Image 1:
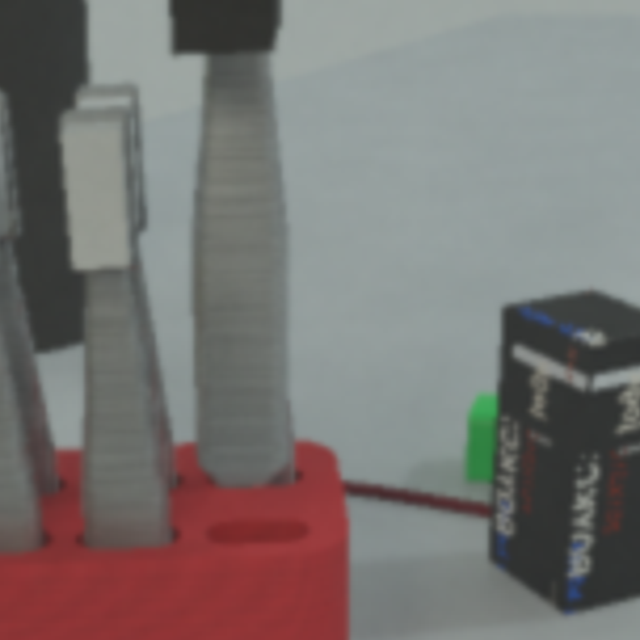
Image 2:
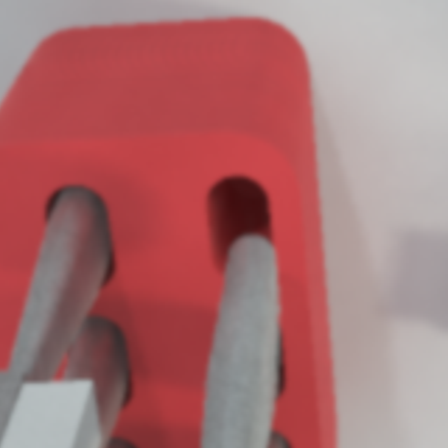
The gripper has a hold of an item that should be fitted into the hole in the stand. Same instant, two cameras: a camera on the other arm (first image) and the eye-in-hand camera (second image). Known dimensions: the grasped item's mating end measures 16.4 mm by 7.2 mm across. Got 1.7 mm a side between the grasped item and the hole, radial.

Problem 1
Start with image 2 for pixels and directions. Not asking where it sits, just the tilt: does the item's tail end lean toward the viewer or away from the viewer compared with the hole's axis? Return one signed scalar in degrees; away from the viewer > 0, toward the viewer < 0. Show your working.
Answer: If it were straight, the item would be seen about 27° from end-on
It's seen about 26° from end-on
Its tail end leans 27 - 26 = 1° toward the viewer, so its leading end points away from the viewer
Answer: -1

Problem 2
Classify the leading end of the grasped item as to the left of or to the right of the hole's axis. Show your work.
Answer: Leading end at [256, 272], hole at [240, 229]
Gap along the axis ≈ 11.3 mm
Pushed straight in, it lands at [260, 241]
Its miss has a component of 21.1 px to the right
Scale that way ≈ 6.1 px/mm
Offset = 21.1 / 6.1 = 3.5 mm
Answer: Right

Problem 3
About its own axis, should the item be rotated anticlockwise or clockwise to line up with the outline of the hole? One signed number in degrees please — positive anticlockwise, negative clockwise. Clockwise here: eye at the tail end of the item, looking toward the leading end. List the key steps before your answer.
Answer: Across its leading end, its midline runs from [242, 273] to [269, 272]
Matched to the hole, that would run from [242, 273] to [269, 271]
So it's rolled about 1° clockwise
Answer: +1

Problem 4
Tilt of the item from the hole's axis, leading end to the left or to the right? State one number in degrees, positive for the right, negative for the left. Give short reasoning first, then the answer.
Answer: Leading end at [256, 272]
30 mm back along its center line: [243, 367]
If it were straight, that would be at [243, 371]
The difference has a component of 1.2 px to the left
At about 7.21 px/mm, that's 1.2 / 7.21 = 0.2 mm
Its tail end leans asin(0.2 / 30) = 0° that way
Answer: 0

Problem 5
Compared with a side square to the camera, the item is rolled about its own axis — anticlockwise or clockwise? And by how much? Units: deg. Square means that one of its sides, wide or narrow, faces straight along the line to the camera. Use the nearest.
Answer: Anticlockwise, 11 deg

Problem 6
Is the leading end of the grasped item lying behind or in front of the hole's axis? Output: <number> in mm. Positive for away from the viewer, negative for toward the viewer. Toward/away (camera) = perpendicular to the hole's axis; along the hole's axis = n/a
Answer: +1.6

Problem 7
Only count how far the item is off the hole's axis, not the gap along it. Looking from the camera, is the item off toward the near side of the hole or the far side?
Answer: Far side
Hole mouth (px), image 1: [257, 531]
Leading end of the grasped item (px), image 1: [242, 482]
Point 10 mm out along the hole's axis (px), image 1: [255, 481]
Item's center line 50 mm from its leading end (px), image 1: [239, 198]
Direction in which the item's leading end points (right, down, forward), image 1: [0.05, 0.87, 0.48]
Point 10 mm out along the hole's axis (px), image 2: [236, 257]
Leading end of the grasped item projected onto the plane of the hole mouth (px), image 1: [244, 539]

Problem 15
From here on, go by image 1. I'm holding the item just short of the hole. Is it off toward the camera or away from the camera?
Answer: It's off toward the camera.
